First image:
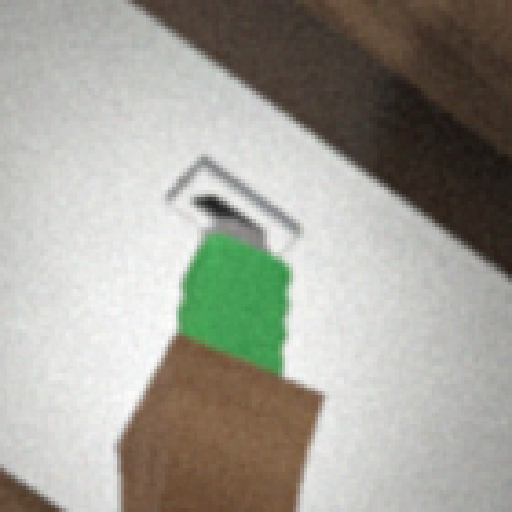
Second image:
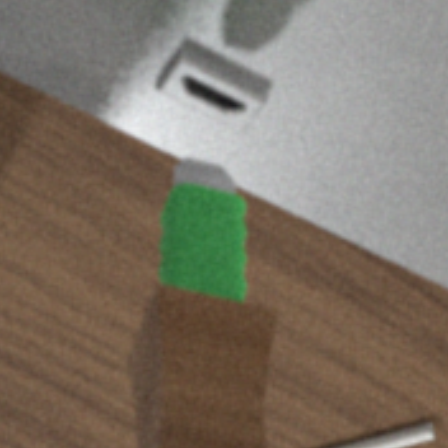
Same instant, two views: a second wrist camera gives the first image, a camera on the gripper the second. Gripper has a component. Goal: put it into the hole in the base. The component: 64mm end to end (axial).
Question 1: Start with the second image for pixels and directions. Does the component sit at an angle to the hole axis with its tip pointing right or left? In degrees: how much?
0 degrees
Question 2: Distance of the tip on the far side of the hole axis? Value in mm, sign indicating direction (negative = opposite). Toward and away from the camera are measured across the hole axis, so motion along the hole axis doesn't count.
+3.7
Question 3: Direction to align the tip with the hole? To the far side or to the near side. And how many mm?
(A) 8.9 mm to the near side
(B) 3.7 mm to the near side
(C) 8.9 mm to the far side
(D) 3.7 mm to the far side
B
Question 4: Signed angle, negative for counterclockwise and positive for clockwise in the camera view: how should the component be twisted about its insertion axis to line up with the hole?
15°
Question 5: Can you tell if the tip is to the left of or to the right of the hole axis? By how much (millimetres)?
left, 0.7 mm
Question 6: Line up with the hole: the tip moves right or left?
right
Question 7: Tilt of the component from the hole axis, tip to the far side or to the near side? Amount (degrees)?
far side, 1 degree
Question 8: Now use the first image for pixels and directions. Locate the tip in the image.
[242, 226]
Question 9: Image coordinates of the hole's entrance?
[232, 221]
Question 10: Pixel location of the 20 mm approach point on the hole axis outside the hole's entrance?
[215, 363]
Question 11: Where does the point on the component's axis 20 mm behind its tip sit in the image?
[225, 376]
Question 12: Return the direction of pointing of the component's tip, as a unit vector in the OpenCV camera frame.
[0.09, -0.38, 0.92]
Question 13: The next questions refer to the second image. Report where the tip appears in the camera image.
[203, 163]
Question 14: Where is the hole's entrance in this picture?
[211, 97]
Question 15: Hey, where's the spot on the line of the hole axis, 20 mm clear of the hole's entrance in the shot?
[210, 228]
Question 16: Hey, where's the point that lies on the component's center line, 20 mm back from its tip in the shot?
[201, 299]
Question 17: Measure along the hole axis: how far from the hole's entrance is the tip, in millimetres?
6.2 mm
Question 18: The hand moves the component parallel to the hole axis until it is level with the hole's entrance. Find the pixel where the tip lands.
[204, 124]
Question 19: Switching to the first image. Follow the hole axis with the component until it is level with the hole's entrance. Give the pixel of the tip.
[247, 185]
